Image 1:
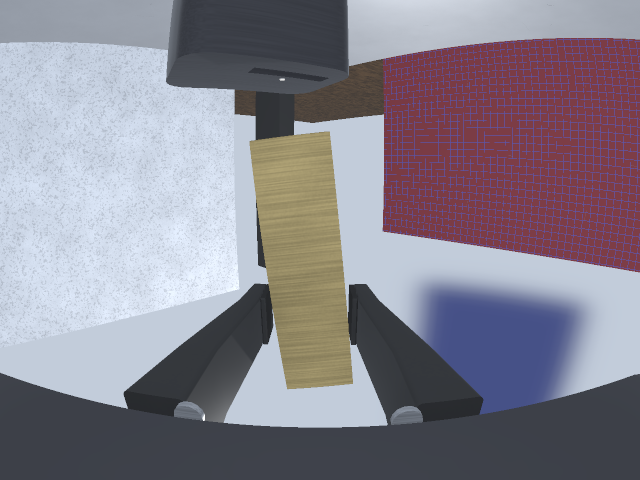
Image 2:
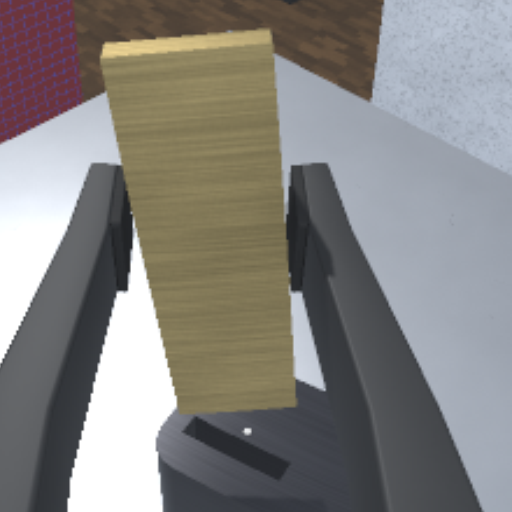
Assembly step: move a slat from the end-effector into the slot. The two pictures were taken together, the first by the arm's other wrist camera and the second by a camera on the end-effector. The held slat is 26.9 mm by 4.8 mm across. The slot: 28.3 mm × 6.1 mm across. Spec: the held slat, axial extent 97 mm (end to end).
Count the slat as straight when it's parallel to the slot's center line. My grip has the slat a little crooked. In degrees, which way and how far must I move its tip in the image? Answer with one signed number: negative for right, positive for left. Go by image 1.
-6°
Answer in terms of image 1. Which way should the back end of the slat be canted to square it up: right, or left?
It should be canted left.
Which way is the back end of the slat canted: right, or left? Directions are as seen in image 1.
It's canted right.
